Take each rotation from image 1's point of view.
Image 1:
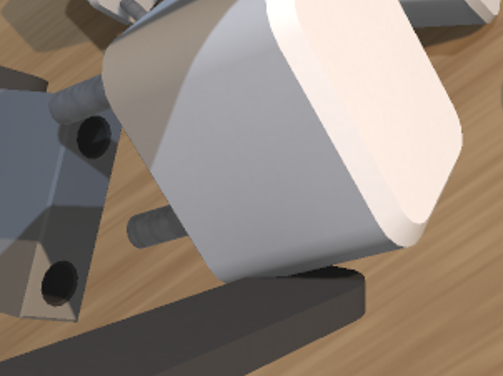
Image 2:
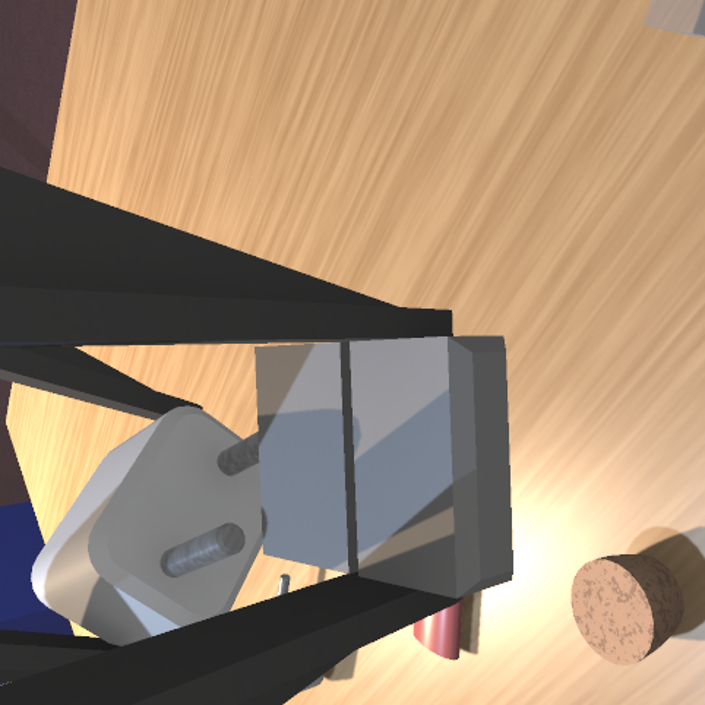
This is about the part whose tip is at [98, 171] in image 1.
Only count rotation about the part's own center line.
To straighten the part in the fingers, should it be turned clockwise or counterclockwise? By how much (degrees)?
clockwise, 23 deg

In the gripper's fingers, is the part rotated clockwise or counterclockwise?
counterclockwise
